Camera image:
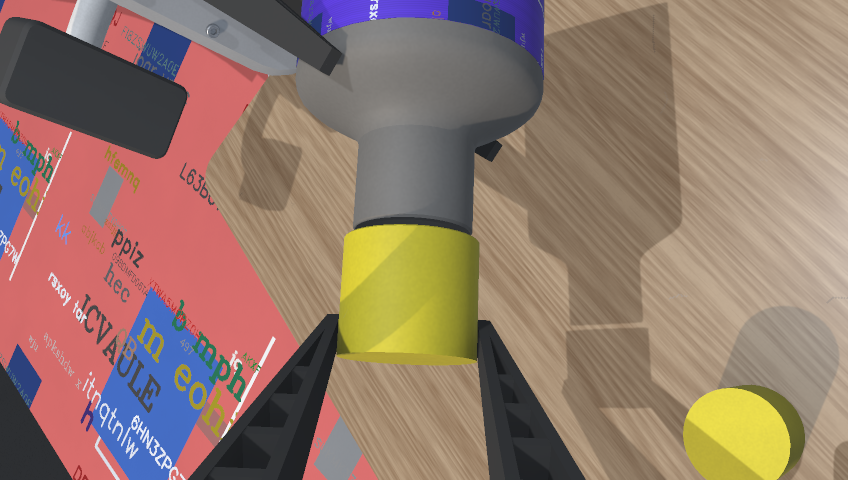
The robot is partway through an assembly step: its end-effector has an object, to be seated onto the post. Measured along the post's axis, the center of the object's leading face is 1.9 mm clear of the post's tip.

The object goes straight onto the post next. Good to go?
Yes. It's lined up and straight, so slide it straight on.
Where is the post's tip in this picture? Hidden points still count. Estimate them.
(412, 232)
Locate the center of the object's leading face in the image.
(412, 241)
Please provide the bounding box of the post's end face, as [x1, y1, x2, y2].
[355, 217, 469, 246]
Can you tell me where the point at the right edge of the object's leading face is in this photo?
(479, 244)
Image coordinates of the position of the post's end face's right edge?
(469, 235)
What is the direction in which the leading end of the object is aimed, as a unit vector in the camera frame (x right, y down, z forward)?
[0.04, -0.97, 0.24]
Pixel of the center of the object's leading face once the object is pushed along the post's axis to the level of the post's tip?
(412, 232)
